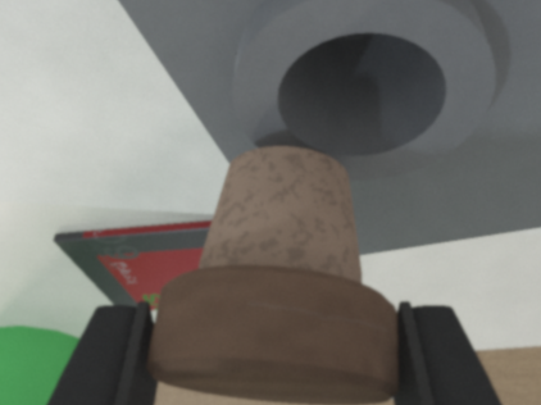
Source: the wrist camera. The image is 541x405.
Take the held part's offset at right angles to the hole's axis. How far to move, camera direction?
12.7 mm toward the camera.

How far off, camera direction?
12.7 mm too far from the camera.

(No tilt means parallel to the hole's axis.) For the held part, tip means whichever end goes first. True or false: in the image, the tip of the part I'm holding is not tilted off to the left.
True

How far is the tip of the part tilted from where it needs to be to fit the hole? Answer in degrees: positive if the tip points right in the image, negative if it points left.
+3°

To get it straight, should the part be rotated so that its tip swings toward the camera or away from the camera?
Away from the camera
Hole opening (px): (360, 101)
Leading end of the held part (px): (287, 177)
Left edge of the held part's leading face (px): (228, 175)
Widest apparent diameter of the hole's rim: 169 px
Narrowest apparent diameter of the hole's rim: 122 px
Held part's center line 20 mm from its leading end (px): (277, 301)
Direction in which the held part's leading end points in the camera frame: [0.08, -0.87, 0.49]
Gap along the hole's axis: 3.8 mm
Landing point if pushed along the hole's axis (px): (288, 159)
